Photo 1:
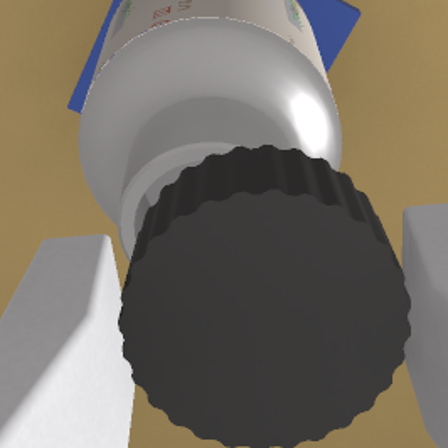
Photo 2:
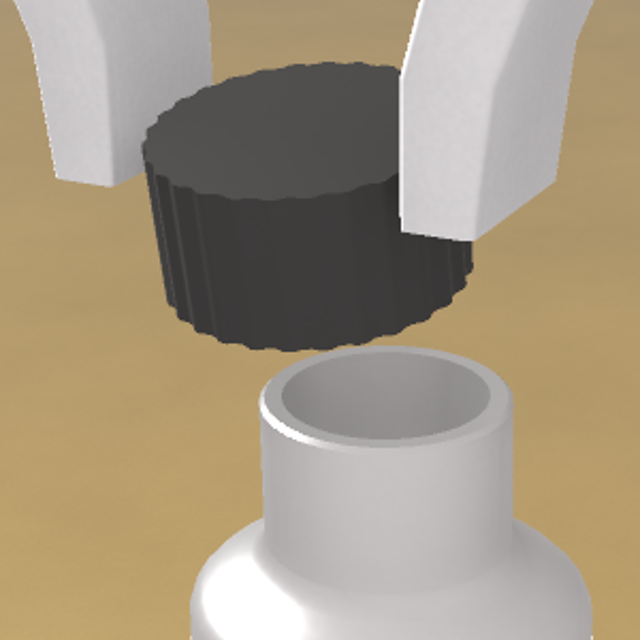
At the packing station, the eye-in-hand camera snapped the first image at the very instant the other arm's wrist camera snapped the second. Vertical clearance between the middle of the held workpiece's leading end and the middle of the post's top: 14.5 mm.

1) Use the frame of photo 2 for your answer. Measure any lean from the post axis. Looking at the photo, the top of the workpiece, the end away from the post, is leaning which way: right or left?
left

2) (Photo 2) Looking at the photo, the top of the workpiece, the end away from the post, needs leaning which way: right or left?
right

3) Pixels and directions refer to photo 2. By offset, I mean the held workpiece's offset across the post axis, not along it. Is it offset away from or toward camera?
Away

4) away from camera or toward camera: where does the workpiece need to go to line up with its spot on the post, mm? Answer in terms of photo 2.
toward camera, 1 mm

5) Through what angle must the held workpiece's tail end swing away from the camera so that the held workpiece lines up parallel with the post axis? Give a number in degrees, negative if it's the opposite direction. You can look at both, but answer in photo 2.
9

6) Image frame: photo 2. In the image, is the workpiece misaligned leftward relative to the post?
Yes

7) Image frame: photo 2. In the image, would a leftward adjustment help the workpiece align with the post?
No

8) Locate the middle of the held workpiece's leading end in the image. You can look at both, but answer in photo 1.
[261, 265]

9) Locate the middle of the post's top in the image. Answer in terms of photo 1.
[212, 228]

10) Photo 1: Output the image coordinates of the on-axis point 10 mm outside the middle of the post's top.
[212, 265]

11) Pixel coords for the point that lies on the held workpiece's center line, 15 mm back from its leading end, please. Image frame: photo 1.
[265, 318]

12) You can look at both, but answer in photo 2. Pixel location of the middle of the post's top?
[385, 393]

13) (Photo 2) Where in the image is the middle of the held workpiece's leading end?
[317, 269]

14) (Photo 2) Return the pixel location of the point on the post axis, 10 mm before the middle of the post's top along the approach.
[384, 310]

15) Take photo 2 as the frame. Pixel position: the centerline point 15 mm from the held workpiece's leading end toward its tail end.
[303, 147]

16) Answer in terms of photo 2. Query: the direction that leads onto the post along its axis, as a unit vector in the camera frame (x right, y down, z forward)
[0.05, 0.94, 0.33]

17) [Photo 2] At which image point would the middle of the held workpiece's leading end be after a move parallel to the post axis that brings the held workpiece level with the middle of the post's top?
[321, 389]

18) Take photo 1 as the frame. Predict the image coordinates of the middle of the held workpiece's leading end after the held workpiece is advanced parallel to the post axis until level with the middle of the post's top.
[256, 211]

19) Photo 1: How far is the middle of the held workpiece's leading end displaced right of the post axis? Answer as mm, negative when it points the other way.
7
